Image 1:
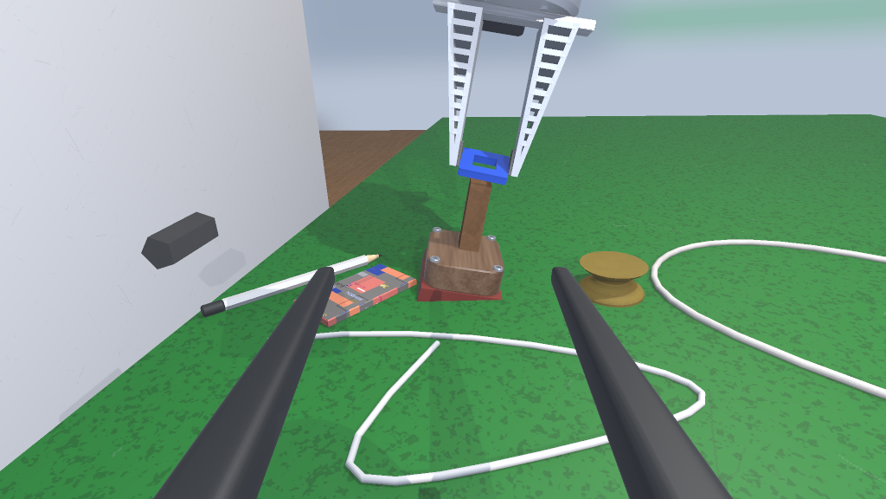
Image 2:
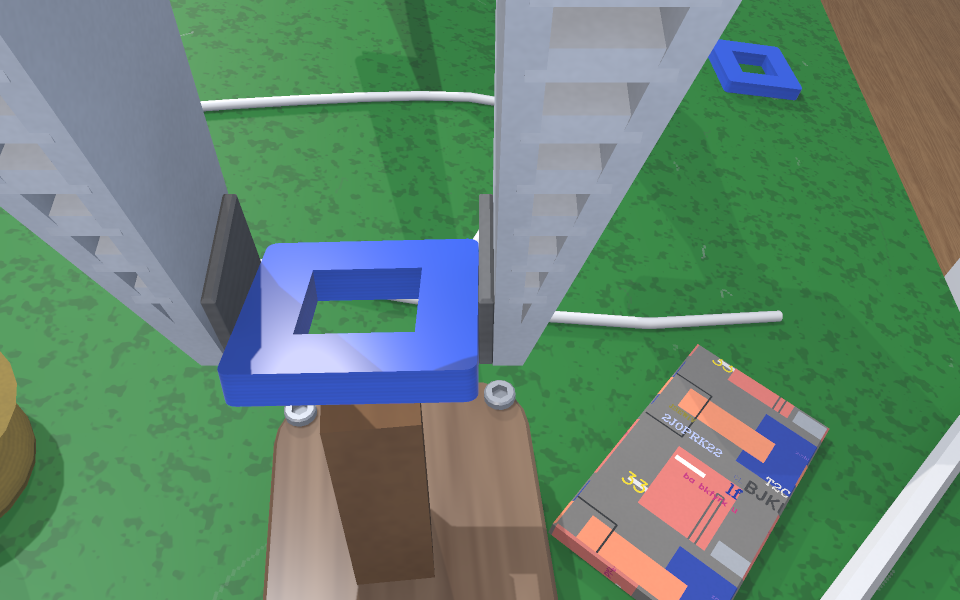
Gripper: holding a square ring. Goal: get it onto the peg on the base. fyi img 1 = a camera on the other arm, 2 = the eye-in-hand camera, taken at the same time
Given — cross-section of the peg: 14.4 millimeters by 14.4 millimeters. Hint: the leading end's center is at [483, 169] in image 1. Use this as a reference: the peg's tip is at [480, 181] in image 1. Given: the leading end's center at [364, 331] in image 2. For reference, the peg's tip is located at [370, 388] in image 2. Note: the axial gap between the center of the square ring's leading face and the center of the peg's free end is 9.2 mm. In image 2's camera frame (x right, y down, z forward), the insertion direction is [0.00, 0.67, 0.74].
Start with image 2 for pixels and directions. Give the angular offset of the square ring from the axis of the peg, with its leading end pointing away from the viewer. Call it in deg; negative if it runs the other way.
-14

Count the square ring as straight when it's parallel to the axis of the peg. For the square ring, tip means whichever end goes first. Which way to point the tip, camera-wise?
Away from the camera.

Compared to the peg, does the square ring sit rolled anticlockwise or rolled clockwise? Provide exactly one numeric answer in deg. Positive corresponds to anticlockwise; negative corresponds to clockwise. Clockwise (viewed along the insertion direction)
-6

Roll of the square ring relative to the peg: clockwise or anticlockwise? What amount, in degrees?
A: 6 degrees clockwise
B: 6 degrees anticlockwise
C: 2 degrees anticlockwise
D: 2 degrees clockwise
A

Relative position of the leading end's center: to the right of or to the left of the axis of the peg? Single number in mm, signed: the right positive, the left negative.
1

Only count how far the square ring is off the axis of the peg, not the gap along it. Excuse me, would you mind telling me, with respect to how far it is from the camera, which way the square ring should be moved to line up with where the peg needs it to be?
Nearer the camera
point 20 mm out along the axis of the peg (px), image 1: [486, 152]
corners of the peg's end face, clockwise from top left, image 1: [470, 176], [490, 180], [491, 185], [471, 182]
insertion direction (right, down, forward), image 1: [-0.15, 0.91, 0.39]
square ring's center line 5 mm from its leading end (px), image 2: [361, 301]
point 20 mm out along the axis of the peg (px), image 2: [355, 296]
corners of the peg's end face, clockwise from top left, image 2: [322, 354], [416, 346], [421, 424], [319, 433]
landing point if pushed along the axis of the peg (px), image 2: [371, 370]
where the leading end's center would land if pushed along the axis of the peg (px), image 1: [480, 182]
